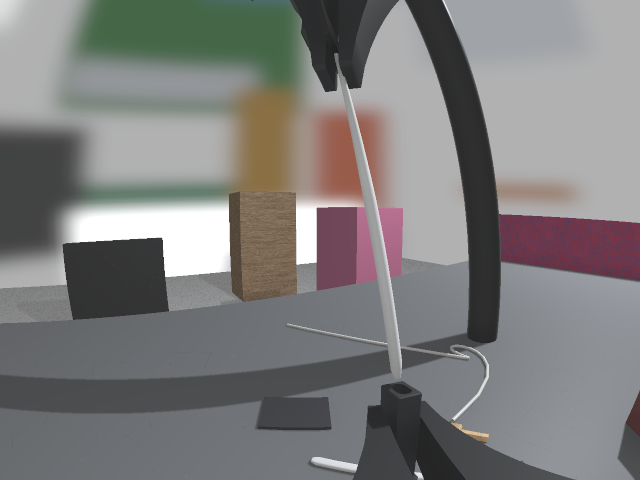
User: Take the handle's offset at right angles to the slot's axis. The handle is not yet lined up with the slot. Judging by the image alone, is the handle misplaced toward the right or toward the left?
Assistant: Toward the left
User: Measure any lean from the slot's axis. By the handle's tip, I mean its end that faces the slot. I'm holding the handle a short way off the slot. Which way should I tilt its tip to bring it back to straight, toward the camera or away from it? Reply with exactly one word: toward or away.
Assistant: toward
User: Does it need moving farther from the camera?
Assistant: No.
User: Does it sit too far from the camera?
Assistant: Yes.
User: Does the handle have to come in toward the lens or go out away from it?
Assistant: in
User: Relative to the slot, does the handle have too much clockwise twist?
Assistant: Yes.
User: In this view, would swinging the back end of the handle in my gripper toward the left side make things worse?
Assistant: Yes
